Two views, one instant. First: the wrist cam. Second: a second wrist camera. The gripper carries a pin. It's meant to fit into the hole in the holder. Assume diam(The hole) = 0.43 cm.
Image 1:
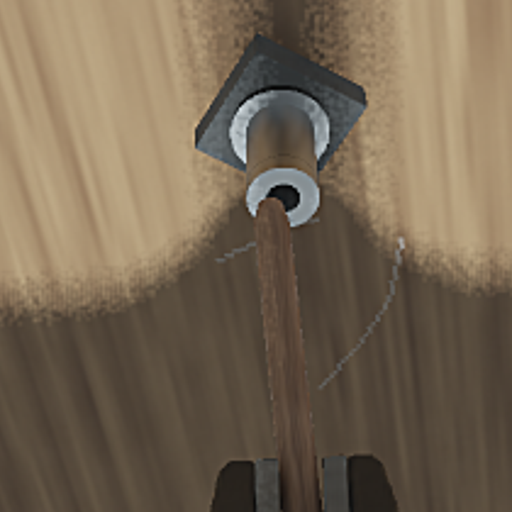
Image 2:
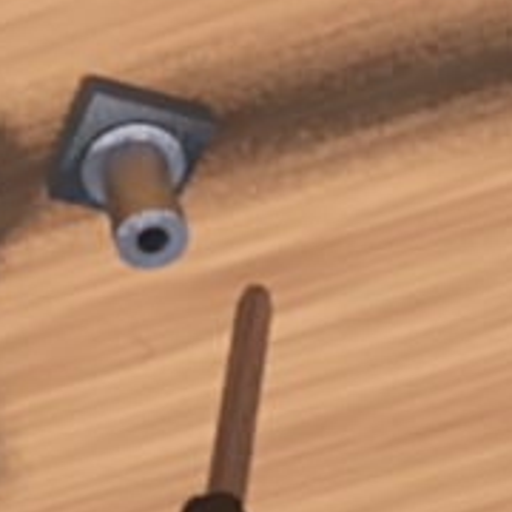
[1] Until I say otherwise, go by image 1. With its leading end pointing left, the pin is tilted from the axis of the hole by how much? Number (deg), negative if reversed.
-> 3
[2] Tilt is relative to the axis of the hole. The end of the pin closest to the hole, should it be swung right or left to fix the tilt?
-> It should be swung right.
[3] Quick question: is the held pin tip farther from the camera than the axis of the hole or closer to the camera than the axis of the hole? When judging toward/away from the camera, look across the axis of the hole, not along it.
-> Closer
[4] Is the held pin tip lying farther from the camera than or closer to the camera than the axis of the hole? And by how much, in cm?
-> Closer, 0.97 cm
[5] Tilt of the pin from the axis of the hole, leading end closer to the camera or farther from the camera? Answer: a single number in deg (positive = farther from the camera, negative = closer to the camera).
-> -19
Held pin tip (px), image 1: x=269, y=205
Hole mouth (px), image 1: x=283, y=198
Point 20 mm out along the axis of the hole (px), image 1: x=287, y=298
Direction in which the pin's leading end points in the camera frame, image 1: [-0.07, -0.87, 0.48]
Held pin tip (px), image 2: x=256, y=292
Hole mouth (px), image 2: x=152, y=240
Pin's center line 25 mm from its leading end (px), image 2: x=229, y=472
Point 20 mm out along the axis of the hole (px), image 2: x=181, y=352
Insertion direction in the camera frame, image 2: [-0.10, -0.60, 0.79]
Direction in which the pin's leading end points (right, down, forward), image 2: [0.21, -0.68, 0.70]
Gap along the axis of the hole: 1.51 cm
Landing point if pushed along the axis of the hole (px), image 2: x=229, y=211
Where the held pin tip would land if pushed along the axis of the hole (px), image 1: x=267, y=132
